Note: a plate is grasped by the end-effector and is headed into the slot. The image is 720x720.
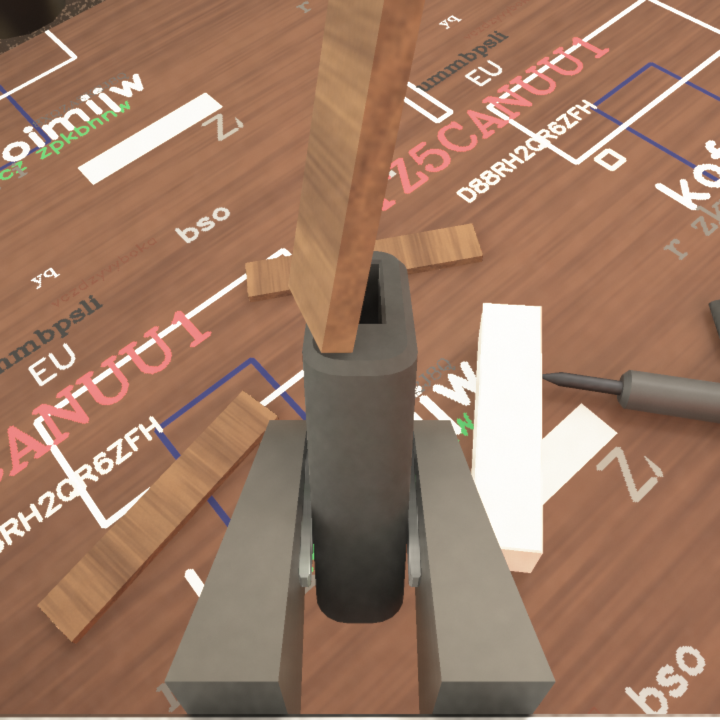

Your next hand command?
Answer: Swing the plate's tail end 11 degrees left and 3 degrees closer to the camera, pivoting on its tip. Roll it 18 degrees clockwise, as seen from its tail end. Move the plate 6 mm right and 9 mm farther from the camera. Then push it straight in.
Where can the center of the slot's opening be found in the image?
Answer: (365, 288)
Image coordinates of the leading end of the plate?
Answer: (317, 318)
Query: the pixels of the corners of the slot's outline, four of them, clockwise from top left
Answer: (350, 260), (379, 260), (382, 322), (348, 322)
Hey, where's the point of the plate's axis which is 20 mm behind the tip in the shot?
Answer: (344, 163)
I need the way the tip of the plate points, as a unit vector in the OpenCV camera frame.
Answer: [-0.18, 0.85, 0.50]
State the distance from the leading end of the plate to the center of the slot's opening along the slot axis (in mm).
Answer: 1
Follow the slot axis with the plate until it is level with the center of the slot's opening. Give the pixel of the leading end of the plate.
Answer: (317, 321)
